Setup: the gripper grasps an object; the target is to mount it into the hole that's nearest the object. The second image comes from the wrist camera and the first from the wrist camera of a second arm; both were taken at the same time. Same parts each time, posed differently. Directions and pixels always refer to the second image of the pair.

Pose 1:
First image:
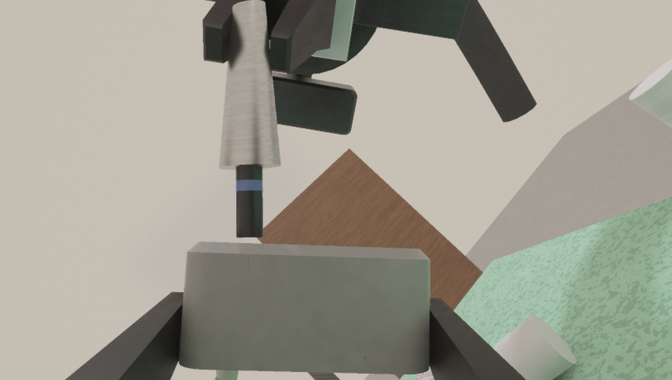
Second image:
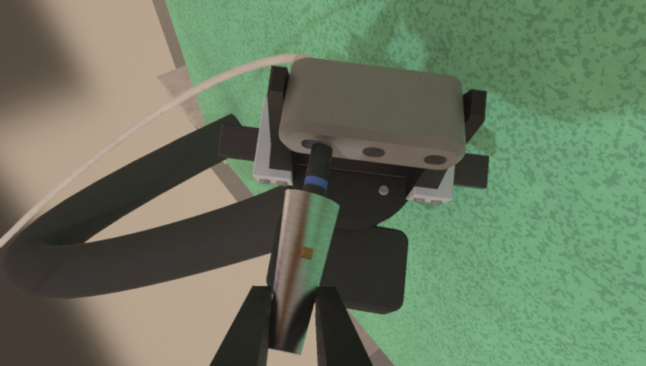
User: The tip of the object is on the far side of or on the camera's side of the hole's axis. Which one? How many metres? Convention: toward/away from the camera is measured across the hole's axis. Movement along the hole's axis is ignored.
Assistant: 0.0011 m to the camera's side
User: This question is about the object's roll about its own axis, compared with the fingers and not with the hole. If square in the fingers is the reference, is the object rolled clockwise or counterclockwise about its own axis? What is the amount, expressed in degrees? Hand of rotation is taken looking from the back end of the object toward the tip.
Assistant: 20° clockwise
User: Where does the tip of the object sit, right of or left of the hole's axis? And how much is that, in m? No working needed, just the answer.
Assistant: 0.0030 m right
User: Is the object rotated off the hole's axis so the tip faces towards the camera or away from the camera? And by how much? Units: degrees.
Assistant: 2° towards
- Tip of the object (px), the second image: (322, 147)
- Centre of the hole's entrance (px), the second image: (312, 144)
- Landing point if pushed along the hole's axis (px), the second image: (323, 143)
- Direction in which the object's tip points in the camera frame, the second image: [0.17, -0.89, 0.42]
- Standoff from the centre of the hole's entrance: 0.0013 m

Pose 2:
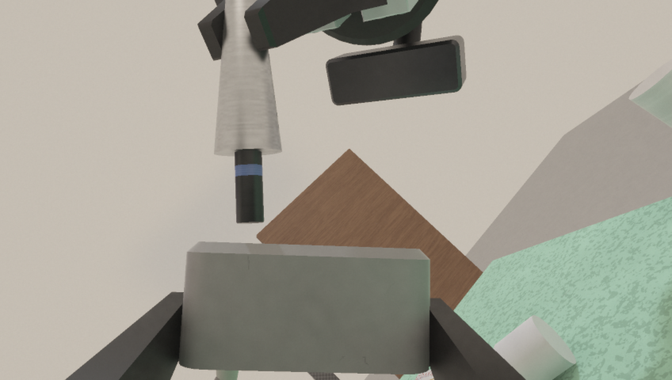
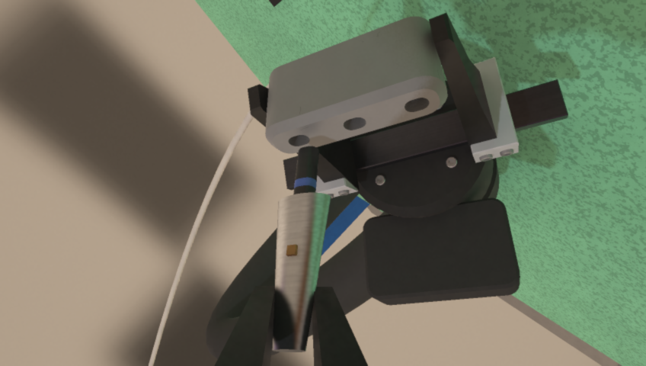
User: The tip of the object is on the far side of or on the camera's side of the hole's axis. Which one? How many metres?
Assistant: 0.0013 m to the camera's side
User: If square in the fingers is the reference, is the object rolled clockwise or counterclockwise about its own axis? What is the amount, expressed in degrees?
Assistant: 28° counterclockwise
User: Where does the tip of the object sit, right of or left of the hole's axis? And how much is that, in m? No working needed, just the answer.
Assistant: 0.0029 m right
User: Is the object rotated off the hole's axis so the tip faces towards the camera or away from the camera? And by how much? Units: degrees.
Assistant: 2° towards
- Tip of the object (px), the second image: (308, 150)
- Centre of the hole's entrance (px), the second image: (299, 140)
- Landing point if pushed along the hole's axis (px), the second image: (308, 138)
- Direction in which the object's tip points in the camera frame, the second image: [0.07, -0.87, 0.48]
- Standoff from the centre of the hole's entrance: 0.0045 m

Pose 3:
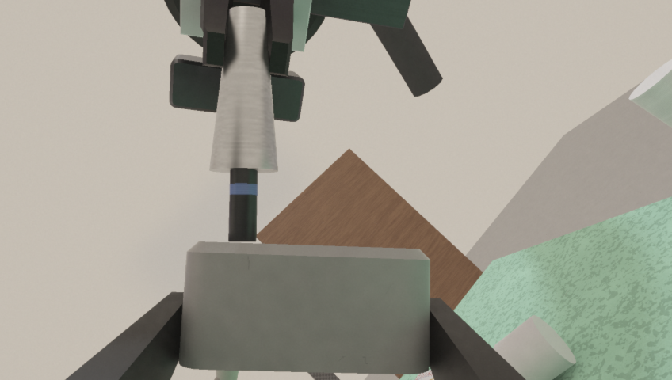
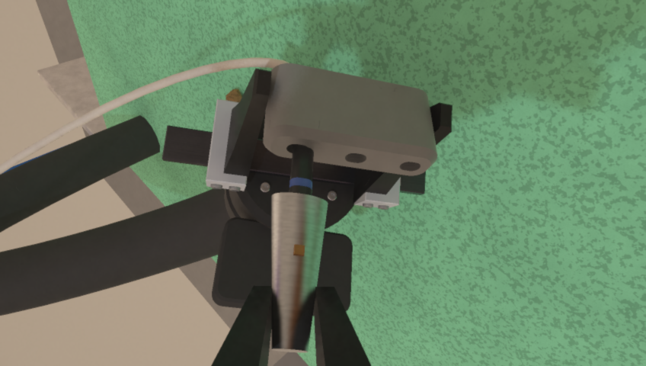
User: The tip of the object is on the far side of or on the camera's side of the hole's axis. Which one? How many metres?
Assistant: 0.0004 m to the far side
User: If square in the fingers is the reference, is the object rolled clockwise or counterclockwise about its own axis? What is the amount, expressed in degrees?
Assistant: 11° clockwise
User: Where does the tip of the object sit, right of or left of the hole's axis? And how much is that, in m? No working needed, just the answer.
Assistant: 0.0016 m right
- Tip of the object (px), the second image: (303, 150)
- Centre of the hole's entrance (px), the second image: (297, 149)
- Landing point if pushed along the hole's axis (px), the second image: (303, 150)
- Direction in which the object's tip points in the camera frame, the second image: [0.04, -0.87, 0.49]
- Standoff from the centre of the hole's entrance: 0.0003 m

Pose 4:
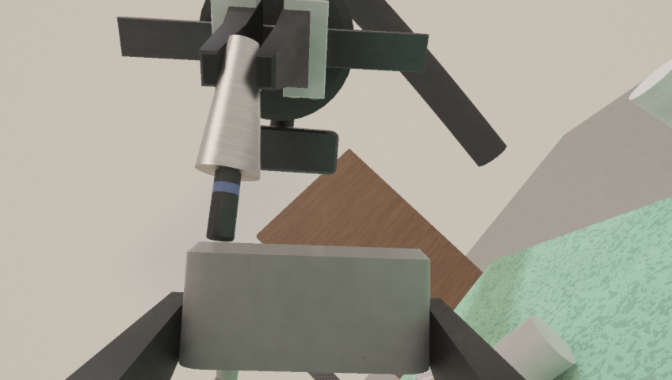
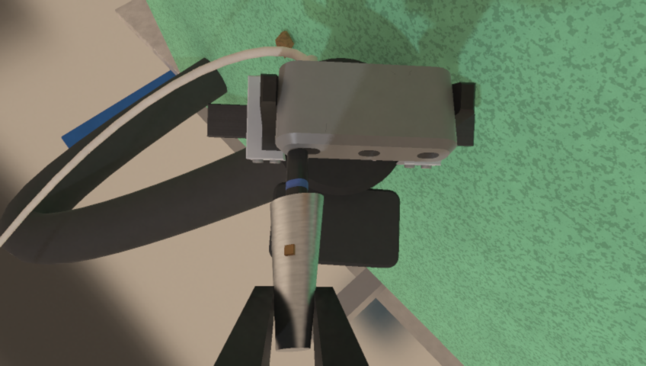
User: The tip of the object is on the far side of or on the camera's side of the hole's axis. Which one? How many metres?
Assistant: 0.0003 m to the camera's side
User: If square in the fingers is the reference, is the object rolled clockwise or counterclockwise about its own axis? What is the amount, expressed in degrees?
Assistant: 24° counterclockwise
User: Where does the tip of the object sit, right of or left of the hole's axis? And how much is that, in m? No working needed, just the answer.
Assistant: 0.0034 m left
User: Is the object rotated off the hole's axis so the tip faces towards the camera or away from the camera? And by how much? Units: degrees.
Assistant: 14° away
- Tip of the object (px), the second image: (297, 152)
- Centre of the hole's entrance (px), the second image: (309, 151)
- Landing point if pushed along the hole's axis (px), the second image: (297, 150)
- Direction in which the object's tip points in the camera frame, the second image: [-0.01, -0.86, 0.51]
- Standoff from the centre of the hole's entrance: 0.0007 m

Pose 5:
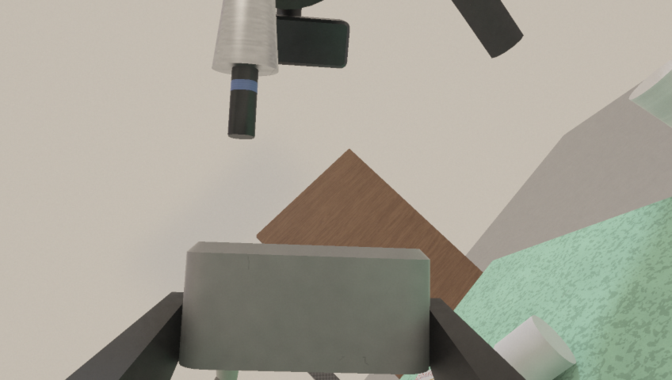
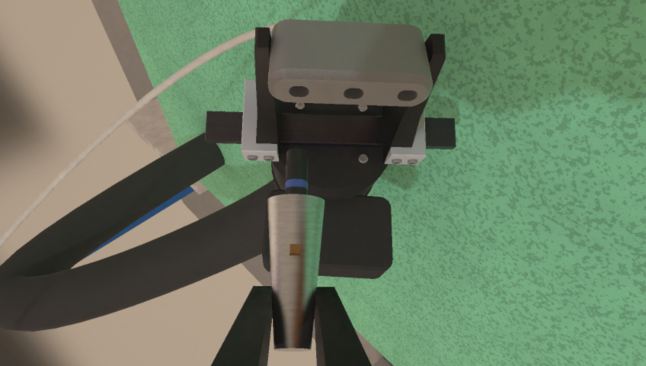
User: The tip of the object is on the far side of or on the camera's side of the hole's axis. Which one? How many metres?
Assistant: 0.0000 m
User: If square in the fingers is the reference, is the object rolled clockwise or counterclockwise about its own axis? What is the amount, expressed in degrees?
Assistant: 0°
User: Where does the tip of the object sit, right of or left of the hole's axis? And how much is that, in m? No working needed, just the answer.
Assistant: 0.0000 m
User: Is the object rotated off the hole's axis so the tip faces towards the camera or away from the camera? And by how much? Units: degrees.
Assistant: 0°
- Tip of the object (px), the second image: (297, 152)
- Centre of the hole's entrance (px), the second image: (298, 91)
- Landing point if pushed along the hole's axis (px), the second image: (298, 91)
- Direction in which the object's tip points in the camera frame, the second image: [-0.01, -0.86, 0.51]
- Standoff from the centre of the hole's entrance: 0.0242 m

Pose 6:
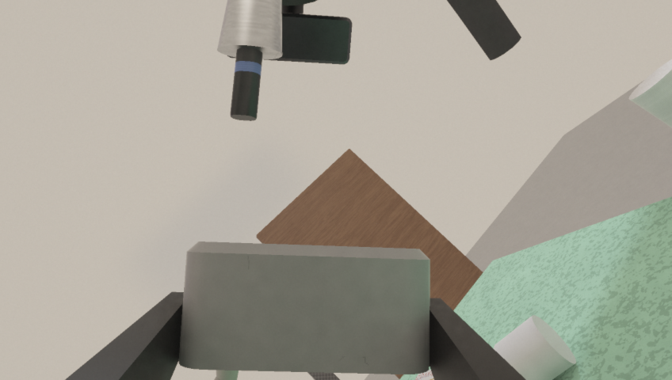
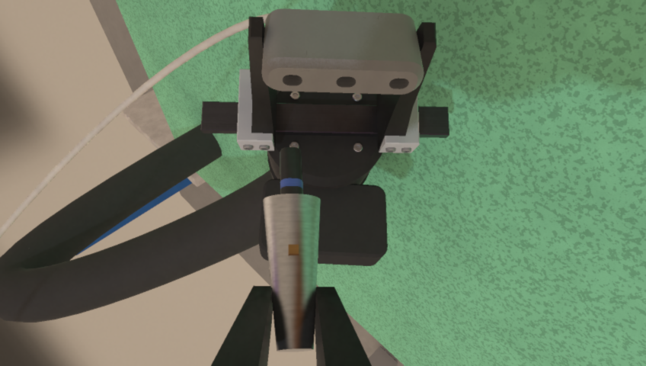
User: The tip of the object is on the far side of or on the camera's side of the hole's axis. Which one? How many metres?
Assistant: 0.0012 m to the camera's side
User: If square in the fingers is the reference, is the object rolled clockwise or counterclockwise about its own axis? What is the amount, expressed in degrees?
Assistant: 2° clockwise
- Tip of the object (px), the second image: (290, 151)
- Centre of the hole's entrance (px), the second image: (292, 80)
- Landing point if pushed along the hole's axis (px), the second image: (292, 77)
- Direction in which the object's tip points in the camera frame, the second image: [-0.05, -0.87, 0.50]
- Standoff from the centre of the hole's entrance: 0.0291 m
